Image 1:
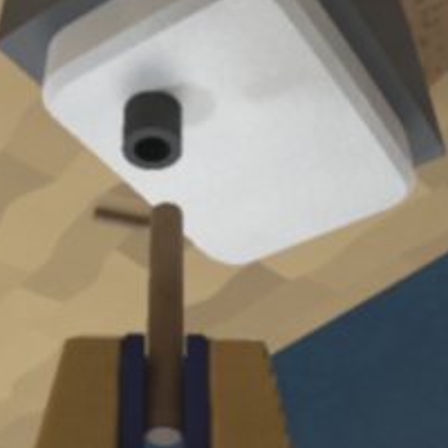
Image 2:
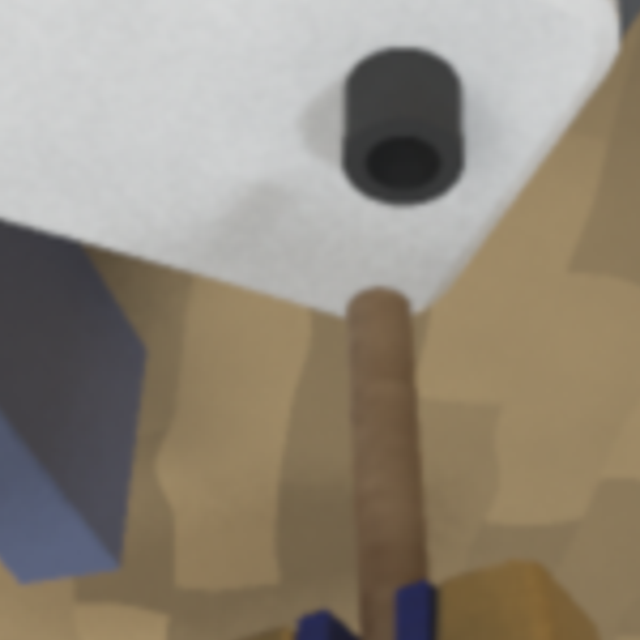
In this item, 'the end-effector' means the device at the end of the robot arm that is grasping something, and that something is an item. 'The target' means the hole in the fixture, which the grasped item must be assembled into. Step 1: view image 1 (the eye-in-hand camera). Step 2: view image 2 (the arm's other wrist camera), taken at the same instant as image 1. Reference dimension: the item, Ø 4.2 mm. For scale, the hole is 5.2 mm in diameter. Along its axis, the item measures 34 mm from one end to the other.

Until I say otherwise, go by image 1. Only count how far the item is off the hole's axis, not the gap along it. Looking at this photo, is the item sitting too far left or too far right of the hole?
It's sitting too far right.
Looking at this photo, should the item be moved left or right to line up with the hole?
It should be moved left.
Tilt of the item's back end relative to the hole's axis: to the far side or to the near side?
Near side
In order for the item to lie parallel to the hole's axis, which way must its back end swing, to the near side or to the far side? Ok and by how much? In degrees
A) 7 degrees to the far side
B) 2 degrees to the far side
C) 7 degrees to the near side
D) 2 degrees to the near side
A
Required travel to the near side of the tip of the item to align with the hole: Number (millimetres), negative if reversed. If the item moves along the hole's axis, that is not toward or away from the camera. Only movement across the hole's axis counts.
-0.5
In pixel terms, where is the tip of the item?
(166, 212)
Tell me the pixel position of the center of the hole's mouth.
(152, 149)
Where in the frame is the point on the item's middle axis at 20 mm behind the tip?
(165, 333)
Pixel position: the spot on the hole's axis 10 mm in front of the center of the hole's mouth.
(150, 204)
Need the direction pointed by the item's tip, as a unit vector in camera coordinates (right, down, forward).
[0.03, -0.78, 0.62]
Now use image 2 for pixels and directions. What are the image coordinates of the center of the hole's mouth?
(403, 163)
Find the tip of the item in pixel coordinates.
(378, 302)
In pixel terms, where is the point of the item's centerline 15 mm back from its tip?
(389, 504)
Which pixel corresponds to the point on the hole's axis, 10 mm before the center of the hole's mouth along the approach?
(402, 269)
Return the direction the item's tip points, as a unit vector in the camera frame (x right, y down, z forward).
[-0.03, -0.90, 0.44]
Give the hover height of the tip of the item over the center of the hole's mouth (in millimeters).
11.6
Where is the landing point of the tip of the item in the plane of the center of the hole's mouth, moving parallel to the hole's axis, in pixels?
(380, 178)
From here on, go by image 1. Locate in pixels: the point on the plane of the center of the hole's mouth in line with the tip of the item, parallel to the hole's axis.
(167, 147)
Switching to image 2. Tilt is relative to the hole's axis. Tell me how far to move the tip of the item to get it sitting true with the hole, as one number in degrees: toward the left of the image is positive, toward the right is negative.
-3°
